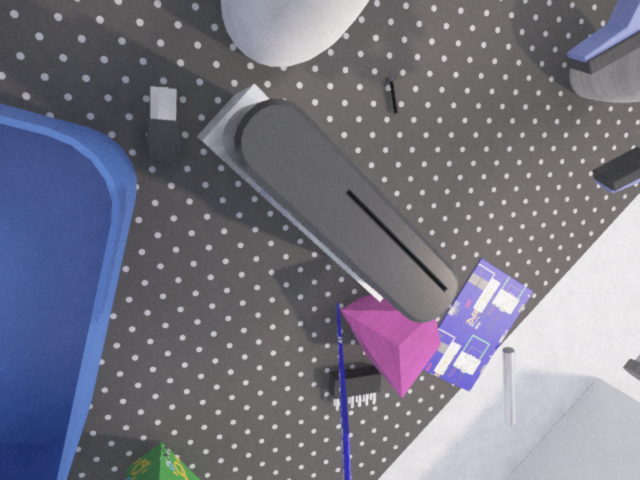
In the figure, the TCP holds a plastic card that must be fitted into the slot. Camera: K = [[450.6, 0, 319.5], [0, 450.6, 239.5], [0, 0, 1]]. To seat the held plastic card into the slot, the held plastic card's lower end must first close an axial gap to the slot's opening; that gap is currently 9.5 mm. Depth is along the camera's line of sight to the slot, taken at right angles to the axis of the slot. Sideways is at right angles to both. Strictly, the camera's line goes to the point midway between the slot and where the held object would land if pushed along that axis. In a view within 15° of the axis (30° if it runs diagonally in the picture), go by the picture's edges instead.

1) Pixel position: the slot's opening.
[400, 243]

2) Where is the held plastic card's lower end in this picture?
[340, 382]

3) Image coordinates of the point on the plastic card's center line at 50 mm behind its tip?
[345, 469]

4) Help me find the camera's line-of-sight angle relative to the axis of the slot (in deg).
30°

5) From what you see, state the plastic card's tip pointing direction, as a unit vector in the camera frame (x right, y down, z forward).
[0.03, -0.07, 1.00]

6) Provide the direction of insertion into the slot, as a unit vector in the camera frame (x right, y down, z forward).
[-0.29, -0.24, 0.93]

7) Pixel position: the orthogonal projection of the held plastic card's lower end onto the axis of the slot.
[413, 251]

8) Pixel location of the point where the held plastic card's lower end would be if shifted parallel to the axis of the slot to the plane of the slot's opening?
[331, 368]

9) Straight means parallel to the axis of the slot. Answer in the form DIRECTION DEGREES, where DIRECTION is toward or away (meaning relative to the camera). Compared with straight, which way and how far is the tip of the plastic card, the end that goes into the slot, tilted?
away 20

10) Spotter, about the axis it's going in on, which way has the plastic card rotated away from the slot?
Clockwise

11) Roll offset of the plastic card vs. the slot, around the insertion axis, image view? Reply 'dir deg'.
cw 45
